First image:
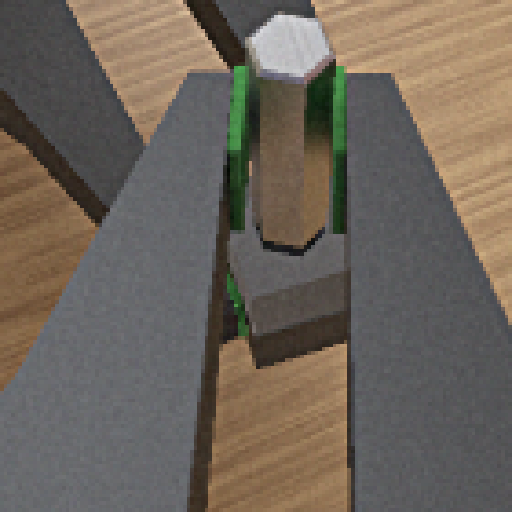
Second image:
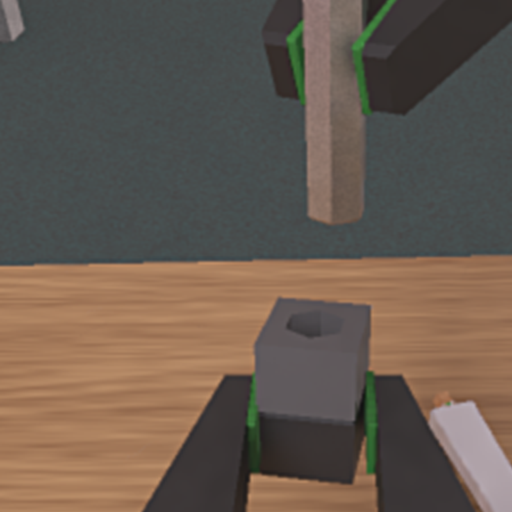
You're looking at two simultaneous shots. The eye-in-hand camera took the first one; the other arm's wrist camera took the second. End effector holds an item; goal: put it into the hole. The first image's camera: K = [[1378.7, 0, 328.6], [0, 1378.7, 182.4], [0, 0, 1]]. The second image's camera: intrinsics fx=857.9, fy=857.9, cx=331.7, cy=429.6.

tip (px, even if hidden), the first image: (289,217)
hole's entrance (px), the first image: (289,224)
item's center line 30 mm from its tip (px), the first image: (290,60)
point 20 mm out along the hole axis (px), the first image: (288,141)
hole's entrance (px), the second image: (315,323)
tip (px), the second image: (336,215)
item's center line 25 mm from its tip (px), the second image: (335,30)
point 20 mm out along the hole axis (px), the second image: (315,192)
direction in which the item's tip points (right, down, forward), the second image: [0.01, 0.82, 0.57]
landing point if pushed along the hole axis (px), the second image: (335,306)
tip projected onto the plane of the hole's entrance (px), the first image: (290,273)
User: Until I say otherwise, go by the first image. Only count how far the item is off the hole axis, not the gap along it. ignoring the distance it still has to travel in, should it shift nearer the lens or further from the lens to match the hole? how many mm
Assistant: further from the lens, 6.7 mm
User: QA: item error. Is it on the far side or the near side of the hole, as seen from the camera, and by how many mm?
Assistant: Near side, 6.7 mm
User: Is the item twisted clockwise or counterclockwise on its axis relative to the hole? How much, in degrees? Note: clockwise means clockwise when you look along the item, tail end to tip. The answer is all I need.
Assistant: clockwise, 1 degree
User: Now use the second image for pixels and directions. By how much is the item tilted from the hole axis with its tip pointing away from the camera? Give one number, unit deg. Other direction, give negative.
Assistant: 1
